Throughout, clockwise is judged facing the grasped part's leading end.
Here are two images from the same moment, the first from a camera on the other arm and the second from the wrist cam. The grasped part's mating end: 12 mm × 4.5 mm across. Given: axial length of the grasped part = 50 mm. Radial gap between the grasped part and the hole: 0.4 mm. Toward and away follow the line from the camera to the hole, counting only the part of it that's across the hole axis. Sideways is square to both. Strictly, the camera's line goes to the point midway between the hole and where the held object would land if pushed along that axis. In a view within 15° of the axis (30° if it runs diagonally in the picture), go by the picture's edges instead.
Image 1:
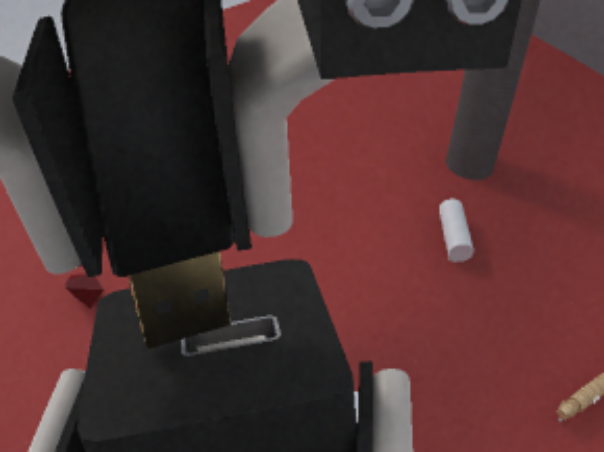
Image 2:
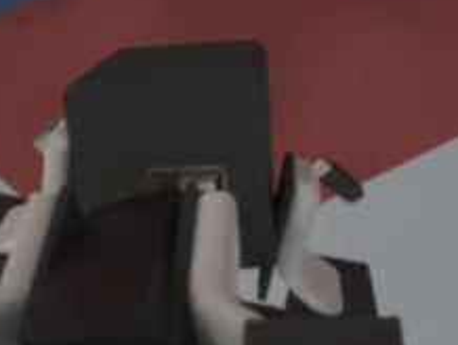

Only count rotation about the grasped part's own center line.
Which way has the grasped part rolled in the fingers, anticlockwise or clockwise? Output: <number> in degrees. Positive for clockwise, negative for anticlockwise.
13
